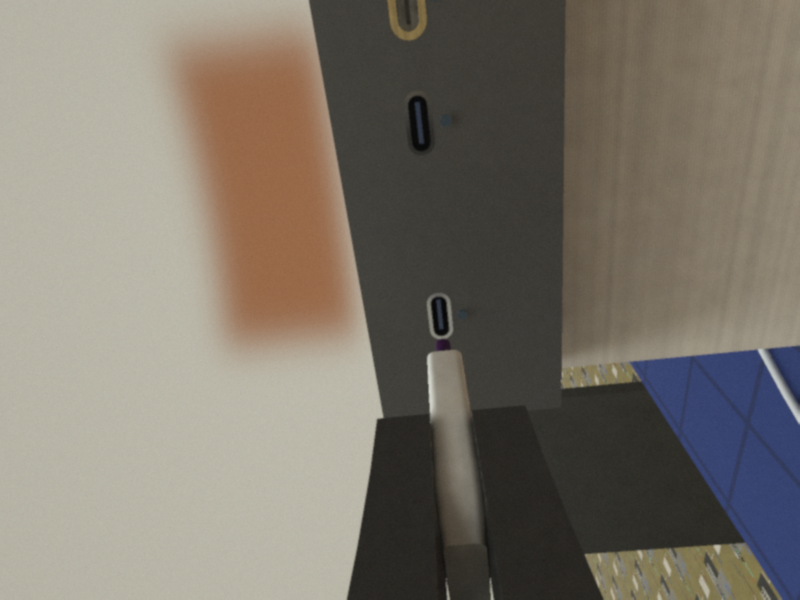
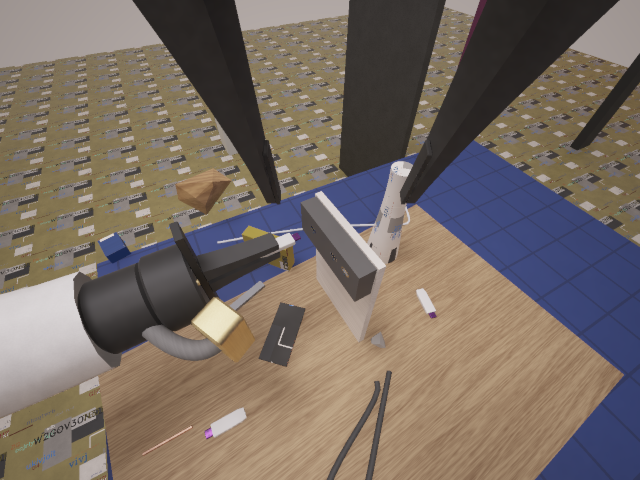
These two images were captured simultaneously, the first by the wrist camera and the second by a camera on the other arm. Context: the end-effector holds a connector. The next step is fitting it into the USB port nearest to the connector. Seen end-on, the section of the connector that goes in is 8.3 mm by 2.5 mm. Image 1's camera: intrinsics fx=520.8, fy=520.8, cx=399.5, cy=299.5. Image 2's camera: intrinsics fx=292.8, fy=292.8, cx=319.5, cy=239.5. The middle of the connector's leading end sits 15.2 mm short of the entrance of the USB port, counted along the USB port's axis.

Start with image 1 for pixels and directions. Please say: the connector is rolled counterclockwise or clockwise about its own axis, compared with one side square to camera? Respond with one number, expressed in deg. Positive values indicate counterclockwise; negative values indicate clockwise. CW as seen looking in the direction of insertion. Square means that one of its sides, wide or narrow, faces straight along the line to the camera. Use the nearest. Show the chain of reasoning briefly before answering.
Across its tip, its midline runs from (437, 359) to (451, 357)
Square to the camera, that would run from (437, 359) to (451, 357)
So it's rolled about 0°
Final answer: 0
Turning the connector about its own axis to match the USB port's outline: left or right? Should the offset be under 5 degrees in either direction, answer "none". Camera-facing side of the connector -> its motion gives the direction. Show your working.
Across its tip, its midline runs from (437, 359) to (451, 357)
Matched to the USB port, that would run from (437, 359) to (451, 357)
So it's rolled about 0°
Final answer: none
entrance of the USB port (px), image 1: (440, 316)
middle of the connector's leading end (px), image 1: (444, 358)
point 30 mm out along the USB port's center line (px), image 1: (450, 414)
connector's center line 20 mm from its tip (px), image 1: (453, 438)
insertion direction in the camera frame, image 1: [0.02, -0.44, 0.90]
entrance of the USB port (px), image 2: (313, 229)
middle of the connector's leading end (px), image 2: (299, 235)
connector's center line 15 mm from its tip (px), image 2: (284, 241)
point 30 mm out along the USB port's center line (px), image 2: (284, 241)
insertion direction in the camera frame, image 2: [0.87, -0.38, 0.32]
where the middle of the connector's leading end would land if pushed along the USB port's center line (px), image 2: (313, 229)
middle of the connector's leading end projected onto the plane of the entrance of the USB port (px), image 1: (440, 316)
